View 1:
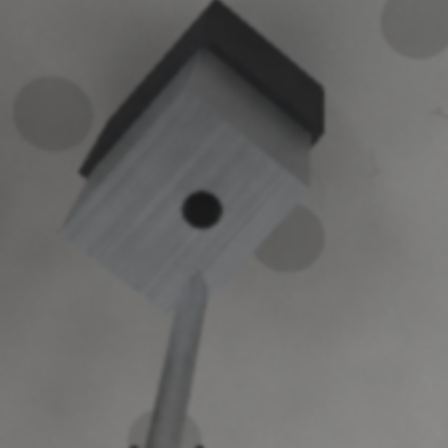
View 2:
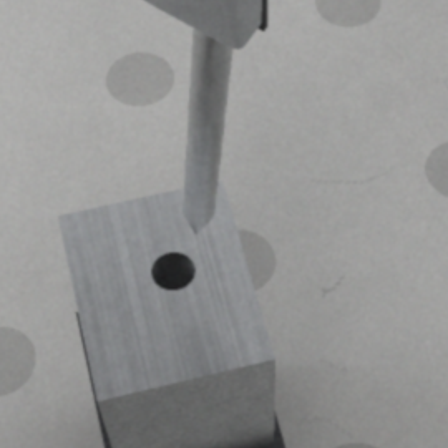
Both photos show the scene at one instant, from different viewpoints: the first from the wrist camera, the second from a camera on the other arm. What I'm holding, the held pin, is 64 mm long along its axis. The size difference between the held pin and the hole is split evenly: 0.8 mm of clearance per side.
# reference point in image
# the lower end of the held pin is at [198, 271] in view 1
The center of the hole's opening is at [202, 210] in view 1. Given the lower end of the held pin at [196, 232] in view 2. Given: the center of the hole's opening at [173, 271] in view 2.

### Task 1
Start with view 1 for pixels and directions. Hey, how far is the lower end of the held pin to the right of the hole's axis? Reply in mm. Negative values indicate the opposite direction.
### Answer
1
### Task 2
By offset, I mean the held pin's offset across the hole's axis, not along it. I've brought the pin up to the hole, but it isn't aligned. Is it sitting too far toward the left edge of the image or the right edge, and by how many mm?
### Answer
The right edge, 1 mm
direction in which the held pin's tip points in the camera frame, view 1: [-0.10, -0.39, 0.91]
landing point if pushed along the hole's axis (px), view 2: [202, 285]
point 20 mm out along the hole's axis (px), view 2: [157, 158]
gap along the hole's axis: 10 mm
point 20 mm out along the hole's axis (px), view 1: [185, 274]
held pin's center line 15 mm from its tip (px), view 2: [203, 150]
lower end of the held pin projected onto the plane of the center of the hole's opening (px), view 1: [205, 238]
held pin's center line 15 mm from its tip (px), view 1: [183, 344]
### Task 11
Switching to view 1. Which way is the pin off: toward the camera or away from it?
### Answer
Away from the camera, 3 mm.
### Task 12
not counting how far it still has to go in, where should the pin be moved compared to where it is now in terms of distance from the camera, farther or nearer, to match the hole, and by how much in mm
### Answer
nearer, 3 mm
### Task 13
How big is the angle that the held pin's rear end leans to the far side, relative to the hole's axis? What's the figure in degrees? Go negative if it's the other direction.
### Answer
7
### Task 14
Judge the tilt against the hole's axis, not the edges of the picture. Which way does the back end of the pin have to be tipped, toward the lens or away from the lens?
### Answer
Toward the lens
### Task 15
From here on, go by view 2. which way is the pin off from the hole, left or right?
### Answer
right
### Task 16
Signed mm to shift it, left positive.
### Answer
3 mm
